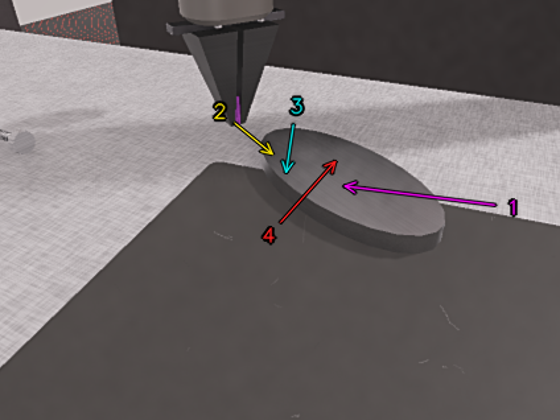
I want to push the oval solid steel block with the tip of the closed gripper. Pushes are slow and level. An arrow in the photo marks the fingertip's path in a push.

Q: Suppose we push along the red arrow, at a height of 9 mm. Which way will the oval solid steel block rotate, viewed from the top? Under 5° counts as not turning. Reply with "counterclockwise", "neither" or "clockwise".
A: clockwise
